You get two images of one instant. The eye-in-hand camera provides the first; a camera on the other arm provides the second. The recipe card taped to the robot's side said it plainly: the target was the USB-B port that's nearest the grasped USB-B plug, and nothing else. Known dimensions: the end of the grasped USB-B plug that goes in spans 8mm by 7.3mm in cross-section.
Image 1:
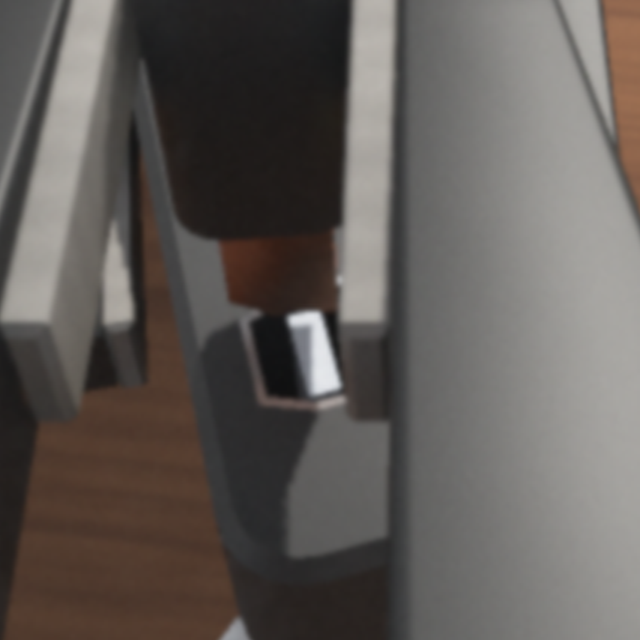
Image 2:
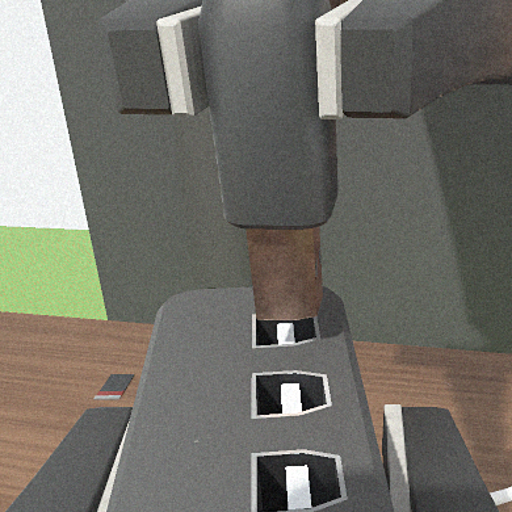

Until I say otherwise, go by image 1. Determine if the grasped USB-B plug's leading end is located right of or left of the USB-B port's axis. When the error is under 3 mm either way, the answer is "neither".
neither

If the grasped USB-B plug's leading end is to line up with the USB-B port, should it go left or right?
right

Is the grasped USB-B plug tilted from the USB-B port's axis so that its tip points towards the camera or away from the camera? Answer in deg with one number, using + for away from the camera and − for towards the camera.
-1

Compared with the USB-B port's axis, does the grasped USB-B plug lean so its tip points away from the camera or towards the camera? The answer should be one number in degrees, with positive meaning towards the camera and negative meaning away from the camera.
1

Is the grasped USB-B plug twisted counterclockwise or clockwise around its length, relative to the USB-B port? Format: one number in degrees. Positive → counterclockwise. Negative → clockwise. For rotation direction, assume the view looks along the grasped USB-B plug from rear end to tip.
-11

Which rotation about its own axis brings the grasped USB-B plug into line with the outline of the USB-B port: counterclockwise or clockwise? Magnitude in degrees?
counterclockwise, 11°

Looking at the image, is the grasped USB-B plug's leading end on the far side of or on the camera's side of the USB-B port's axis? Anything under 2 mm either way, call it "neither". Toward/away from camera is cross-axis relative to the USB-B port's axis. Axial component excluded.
far side

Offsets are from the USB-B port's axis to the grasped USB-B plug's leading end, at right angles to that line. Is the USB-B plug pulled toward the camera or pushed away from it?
pushed
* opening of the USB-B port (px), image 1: [313, 345]
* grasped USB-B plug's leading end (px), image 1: [283, 266]
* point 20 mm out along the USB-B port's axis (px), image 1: [290, 164]
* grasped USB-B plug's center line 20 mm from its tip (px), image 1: [258, 66]
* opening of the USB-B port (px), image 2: [285, 328]
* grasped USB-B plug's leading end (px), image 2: [291, 306]
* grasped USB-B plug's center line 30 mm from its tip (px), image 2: [268, 19]
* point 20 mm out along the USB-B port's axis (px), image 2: [273, 171]
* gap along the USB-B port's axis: 4.8 mm
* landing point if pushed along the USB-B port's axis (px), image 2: [293, 341]
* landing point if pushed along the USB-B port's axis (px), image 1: [288, 305]
